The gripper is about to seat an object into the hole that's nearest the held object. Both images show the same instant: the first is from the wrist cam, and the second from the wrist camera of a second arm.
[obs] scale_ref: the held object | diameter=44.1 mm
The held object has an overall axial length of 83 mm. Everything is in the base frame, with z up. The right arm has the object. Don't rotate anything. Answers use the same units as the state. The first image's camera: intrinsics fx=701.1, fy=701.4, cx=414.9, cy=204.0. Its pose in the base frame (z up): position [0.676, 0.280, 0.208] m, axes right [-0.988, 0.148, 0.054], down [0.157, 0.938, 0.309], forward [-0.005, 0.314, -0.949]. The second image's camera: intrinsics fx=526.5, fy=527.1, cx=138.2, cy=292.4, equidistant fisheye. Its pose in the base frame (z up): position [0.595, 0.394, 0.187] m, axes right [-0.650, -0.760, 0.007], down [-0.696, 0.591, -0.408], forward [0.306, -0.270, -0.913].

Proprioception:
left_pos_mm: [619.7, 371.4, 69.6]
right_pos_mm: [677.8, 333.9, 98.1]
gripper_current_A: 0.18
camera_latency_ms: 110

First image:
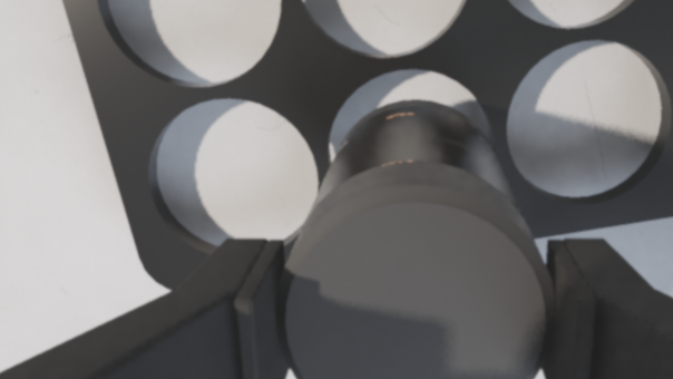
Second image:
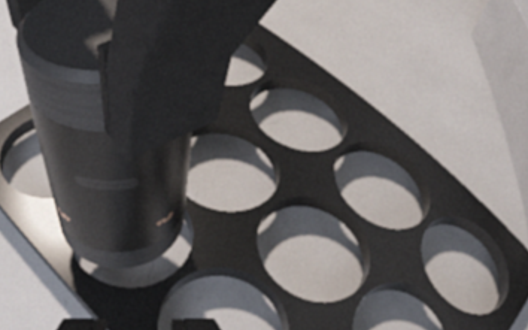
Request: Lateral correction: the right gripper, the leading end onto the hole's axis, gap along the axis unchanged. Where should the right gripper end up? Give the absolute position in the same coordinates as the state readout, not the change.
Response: [677.5, 329.9, 98.1]
